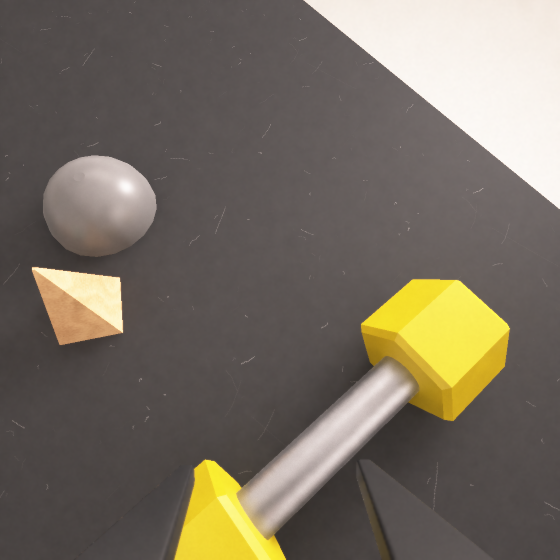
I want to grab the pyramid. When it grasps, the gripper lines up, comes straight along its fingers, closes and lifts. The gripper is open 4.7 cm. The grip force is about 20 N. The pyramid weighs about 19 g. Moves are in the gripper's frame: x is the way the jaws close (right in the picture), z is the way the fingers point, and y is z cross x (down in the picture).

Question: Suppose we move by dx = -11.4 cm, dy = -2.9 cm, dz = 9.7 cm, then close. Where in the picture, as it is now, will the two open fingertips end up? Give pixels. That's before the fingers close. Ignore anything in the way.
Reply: [6, 299] and [97, 297]

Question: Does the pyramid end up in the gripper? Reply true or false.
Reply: false

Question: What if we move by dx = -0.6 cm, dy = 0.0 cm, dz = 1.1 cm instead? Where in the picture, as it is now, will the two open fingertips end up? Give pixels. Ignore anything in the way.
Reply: [181, 449] and [329, 445]

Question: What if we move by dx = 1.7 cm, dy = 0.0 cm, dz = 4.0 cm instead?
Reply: [258, 400] and [377, 397]

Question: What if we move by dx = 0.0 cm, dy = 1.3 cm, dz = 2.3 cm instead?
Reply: [209, 460] and [341, 456]

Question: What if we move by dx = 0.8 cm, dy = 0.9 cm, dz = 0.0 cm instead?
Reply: [225, 500] and [383, 495]

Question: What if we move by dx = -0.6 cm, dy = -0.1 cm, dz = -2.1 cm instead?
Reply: [150, 536] and [350, 529]

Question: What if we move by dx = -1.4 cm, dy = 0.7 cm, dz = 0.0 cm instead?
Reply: [148, 494] and [309, 489]
